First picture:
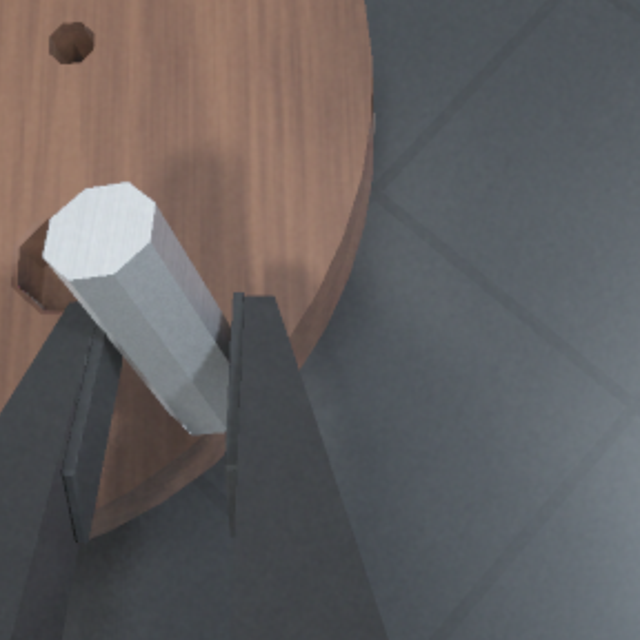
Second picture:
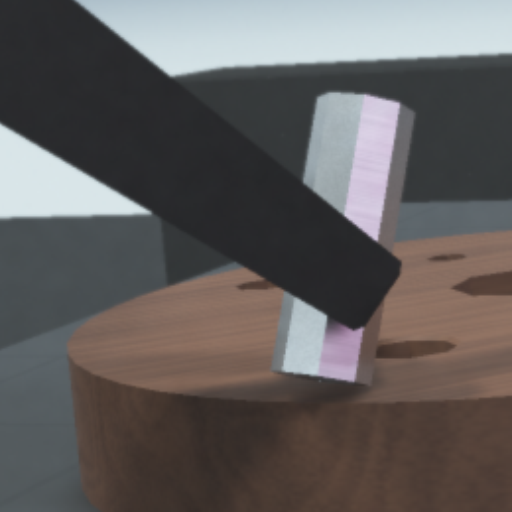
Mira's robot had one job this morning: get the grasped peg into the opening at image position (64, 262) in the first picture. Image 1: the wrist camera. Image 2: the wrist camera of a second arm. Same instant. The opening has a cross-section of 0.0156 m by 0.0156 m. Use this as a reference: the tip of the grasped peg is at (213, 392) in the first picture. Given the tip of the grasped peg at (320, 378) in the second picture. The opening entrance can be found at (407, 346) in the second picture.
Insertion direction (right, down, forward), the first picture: [0.08, 0.28, 0.96]
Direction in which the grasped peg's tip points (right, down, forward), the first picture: [0.26, 0.55, 0.79]
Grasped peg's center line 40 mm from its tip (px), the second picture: (364, 114)
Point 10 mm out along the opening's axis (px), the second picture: (402, 286)
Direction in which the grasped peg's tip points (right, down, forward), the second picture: [-0.13, 0.97, -0.18]
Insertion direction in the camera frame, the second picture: [0.07, 0.99, 0.13]
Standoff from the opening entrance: 3 mm
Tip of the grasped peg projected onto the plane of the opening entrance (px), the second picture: (322, 397)
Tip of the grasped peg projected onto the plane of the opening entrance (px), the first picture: (216, 395)
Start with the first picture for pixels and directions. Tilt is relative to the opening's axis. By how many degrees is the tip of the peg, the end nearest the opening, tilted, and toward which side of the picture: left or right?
11° to the right
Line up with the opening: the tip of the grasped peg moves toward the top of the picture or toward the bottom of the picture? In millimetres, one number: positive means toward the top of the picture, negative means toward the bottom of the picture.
22
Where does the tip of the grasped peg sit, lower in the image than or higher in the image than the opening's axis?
Lower
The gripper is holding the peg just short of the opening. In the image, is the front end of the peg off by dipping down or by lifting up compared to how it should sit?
down
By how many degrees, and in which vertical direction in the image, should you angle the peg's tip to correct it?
18° up
